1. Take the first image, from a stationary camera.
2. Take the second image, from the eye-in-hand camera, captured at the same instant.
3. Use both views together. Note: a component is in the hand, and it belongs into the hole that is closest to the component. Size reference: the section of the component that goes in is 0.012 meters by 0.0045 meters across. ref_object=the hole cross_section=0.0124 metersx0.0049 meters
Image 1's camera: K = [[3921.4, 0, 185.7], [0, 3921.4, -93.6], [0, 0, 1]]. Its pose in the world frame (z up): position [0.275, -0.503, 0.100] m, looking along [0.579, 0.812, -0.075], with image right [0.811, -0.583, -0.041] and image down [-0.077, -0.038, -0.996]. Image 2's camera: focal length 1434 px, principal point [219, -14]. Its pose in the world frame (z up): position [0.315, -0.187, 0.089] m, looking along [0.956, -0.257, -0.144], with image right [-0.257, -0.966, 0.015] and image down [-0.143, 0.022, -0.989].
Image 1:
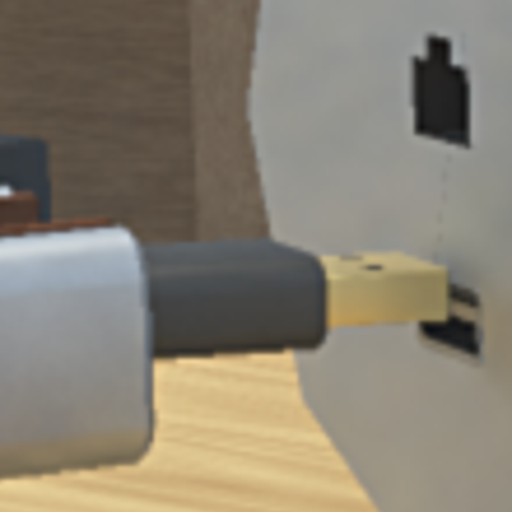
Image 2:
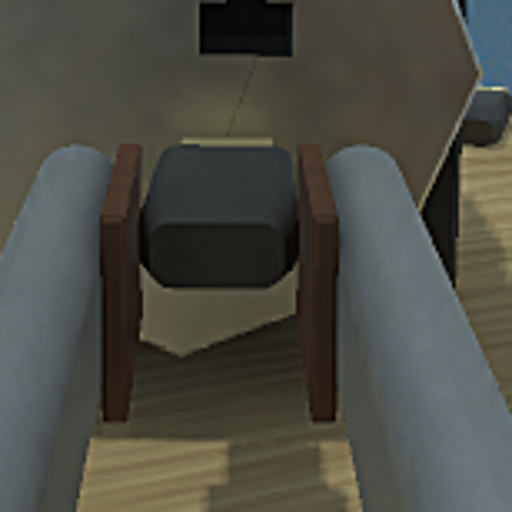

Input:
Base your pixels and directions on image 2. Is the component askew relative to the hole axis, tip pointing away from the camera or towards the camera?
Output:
away

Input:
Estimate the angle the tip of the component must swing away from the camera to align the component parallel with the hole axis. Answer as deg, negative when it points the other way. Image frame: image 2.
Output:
-2.3

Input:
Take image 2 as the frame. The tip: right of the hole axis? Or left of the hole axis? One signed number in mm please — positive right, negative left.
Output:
-1.9

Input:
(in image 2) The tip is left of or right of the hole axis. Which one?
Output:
left

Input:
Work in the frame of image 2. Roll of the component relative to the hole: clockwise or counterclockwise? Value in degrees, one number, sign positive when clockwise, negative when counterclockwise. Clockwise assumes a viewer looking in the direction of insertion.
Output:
-0.9

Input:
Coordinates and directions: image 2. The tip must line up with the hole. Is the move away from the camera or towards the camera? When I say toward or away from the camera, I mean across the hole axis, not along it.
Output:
away

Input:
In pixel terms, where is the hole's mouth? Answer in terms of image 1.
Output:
[448, 319]

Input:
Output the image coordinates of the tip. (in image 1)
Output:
[423, 285]

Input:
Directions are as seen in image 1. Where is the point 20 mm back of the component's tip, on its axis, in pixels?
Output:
[210, 298]

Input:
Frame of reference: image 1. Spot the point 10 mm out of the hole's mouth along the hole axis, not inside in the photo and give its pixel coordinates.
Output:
[344, 331]

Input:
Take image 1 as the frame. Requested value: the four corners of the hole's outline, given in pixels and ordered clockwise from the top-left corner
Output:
[418, 281], [477, 302], [479, 358], [420, 335]

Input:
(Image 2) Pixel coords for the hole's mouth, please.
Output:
[243, 174]

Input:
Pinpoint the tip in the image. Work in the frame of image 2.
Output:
[227, 155]

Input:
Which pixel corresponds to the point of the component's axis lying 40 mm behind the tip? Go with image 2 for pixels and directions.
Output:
[217, 242]

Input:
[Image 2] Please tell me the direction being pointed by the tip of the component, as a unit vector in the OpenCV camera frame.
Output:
[0.03, -0.11, 0.99]

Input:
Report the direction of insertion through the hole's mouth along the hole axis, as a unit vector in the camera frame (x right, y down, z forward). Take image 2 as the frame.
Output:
[0.00, -0.14, 0.99]

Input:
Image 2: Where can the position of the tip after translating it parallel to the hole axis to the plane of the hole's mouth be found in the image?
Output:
[227, 153]

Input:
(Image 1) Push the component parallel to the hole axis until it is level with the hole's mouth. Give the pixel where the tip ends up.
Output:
[437, 284]

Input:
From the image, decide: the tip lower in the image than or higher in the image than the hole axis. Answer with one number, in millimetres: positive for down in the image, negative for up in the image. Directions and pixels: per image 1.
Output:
-3.2
